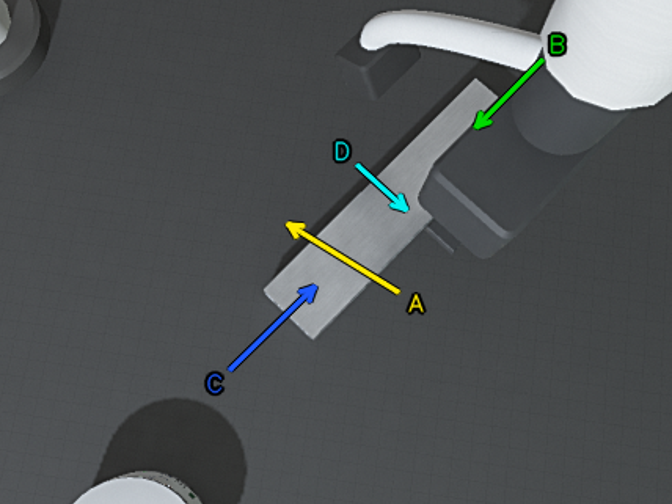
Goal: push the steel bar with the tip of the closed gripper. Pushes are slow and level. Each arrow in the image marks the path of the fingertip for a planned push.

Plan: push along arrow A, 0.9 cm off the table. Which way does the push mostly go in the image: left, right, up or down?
left

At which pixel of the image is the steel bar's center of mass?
[395, 207]

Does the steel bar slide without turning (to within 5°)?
No.
